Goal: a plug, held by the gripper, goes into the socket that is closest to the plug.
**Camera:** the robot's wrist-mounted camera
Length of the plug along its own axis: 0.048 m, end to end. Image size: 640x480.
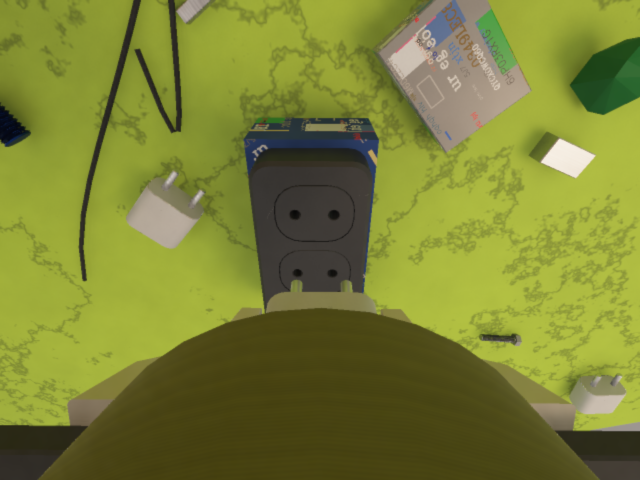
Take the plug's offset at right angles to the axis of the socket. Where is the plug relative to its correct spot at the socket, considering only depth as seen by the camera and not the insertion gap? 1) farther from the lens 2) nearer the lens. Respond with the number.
1

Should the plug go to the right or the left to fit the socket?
It should go to the left.
